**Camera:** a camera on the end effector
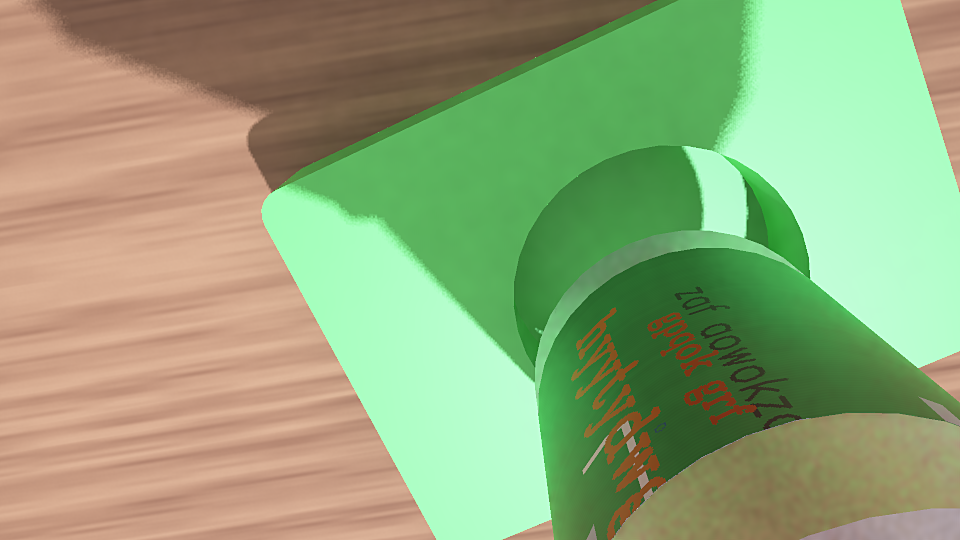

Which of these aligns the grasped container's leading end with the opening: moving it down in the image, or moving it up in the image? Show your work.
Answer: Leading end at (682, 371), opening at (661, 294)
Gap along the axis ≈ 22.5 mm
Pushed straight in, it lands at (657, 331)
Its miss has a component of 37.0 px down in the image
Scale that way ≈ 4.45 px/mm
Offset = 37.0 / 4.45 = 8.3 mm
Final answer: up

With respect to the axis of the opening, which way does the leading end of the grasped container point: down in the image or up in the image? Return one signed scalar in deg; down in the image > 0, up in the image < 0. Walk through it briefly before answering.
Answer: Leading end at (682, 371)
50 mm back along its center line: (764, 521)
If it were straight, that would be at (771, 515)
The difference has a component of 6.1 px down in the image
At about 6.66 px/mm, that's 6.1 / 6.66 = 0.9 mm
Its back end leans asin(0.9 / 50) = 1° that way, so its leading end points up in the image
Final answer: -1

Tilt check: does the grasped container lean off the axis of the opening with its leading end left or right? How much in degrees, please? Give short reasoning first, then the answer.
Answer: Leading end at (682, 371)
50 mm back along its center line: (764, 521)
If it were straight, that would be at (771, 515)
The difference has a component of 6.8 px left
At about 7.46 px/mm, that's 6.8 / 7.46 = 0.9 mm
Its back end leans asin(0.9 / 50) = 1° that way, so its leading end points right
Final answer: right, 1°

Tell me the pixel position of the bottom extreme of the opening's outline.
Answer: (653, 429)

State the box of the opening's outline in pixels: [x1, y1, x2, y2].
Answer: [513, 145, 809, 429]

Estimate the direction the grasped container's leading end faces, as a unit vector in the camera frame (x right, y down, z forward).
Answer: [0.00, -0.29, 0.96]
